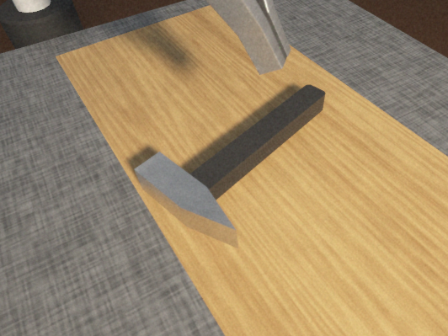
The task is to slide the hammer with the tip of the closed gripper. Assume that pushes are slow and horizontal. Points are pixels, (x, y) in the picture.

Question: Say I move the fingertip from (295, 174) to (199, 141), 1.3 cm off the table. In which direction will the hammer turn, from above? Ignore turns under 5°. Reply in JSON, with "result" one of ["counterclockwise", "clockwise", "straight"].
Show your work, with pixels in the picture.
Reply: In the picture, it goes mostly left.
The center of mass is at (191, 189).
The push's line passes above the center of mass.
Pushing left, above the center of mass, turns it counterclockwise.
Answer: {"result": "counterclockwise"}
